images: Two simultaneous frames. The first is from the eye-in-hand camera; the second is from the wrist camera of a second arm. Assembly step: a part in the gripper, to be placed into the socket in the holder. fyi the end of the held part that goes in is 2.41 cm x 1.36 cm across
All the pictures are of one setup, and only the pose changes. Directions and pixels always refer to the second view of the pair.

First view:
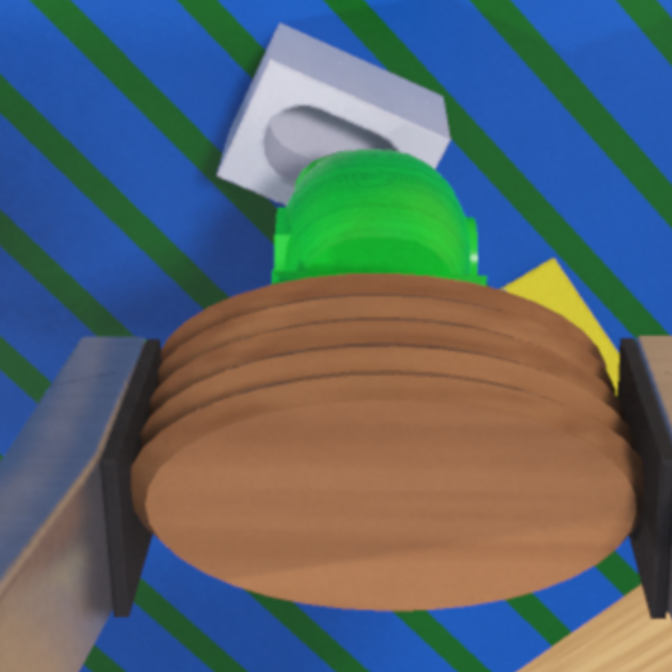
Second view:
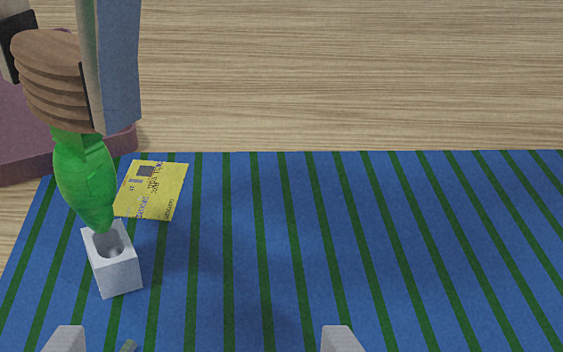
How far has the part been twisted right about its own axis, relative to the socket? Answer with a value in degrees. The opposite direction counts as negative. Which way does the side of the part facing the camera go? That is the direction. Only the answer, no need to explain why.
23
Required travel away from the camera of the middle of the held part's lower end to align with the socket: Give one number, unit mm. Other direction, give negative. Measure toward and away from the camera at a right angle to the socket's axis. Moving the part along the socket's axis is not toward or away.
-5.2
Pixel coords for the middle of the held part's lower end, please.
[98, 225]
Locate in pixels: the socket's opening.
[108, 241]
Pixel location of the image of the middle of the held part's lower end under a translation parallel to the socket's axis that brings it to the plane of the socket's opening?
[100, 236]

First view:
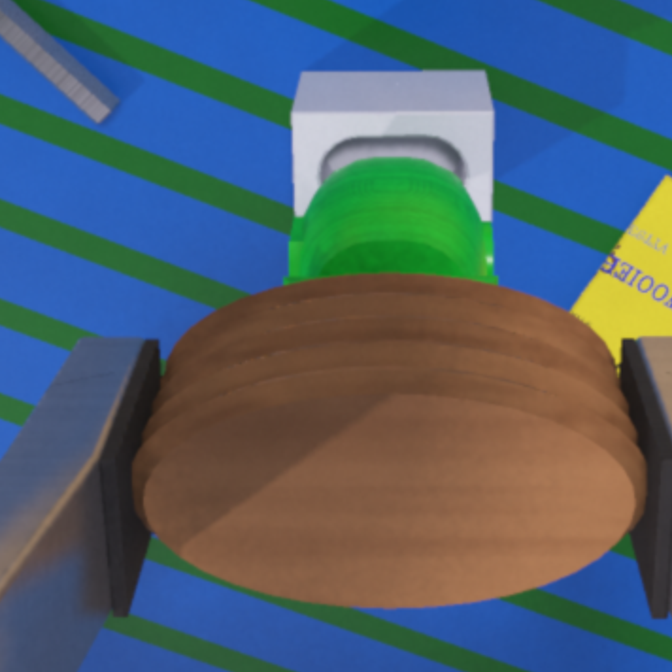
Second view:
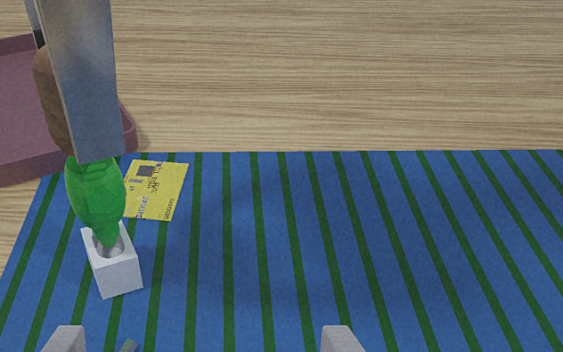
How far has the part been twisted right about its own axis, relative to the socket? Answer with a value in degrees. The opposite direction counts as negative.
0
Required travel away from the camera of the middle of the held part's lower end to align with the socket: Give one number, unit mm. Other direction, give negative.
0.0
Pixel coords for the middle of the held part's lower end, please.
[106, 236]
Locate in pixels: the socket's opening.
[108, 241]
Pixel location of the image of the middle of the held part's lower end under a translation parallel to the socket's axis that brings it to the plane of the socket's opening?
[108, 241]

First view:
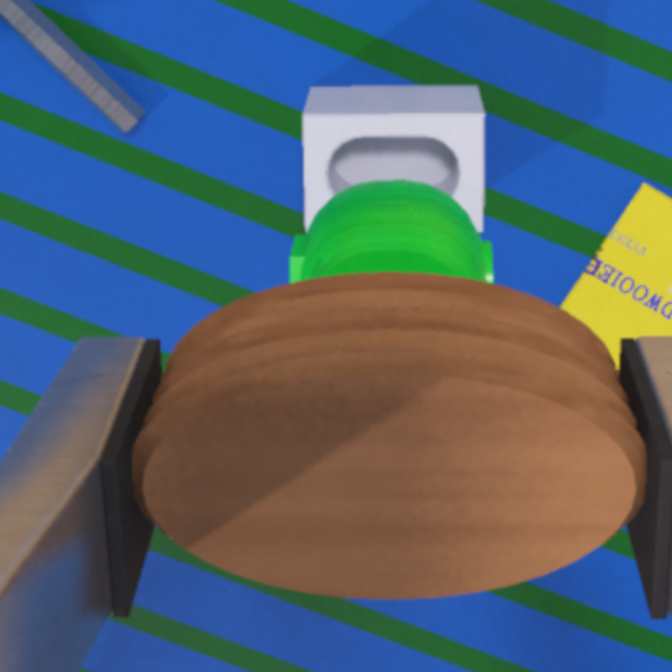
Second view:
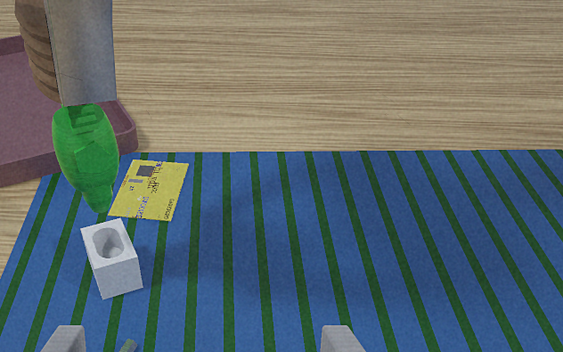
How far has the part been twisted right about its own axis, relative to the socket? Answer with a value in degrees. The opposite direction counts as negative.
0
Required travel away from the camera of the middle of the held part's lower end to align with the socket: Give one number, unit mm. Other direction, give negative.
0.0
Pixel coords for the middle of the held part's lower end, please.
[98, 203]
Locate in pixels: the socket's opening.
[108, 241]
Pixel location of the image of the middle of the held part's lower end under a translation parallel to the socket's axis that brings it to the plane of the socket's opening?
[107, 241]

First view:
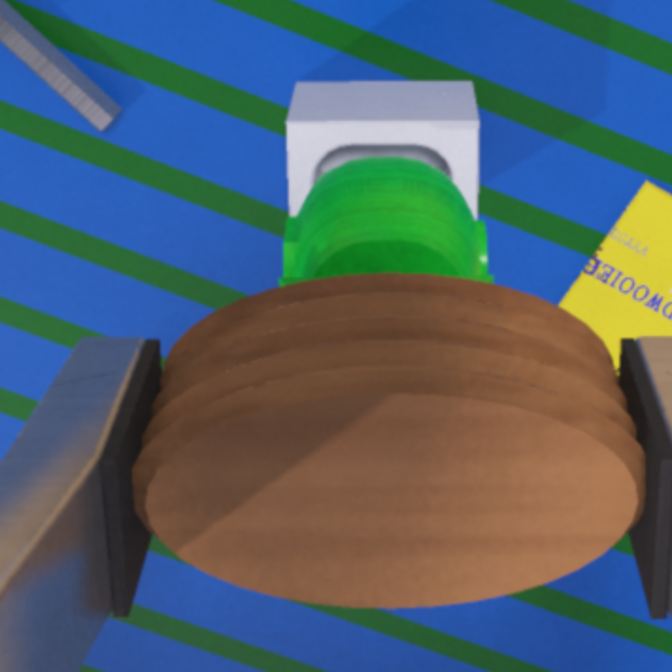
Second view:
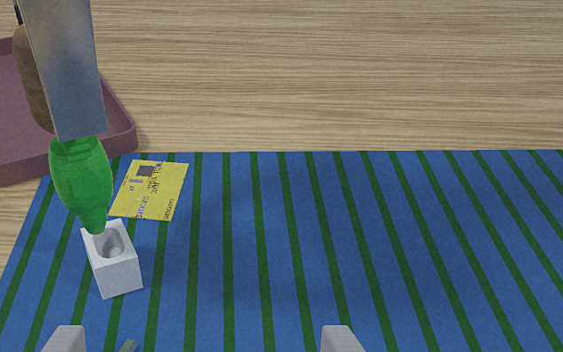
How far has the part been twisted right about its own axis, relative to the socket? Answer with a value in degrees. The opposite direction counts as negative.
0
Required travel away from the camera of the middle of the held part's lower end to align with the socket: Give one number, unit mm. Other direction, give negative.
0.2
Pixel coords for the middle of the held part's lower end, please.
[94, 225]
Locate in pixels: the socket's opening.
[108, 241]
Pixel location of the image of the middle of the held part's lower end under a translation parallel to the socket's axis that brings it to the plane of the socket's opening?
[99, 243]
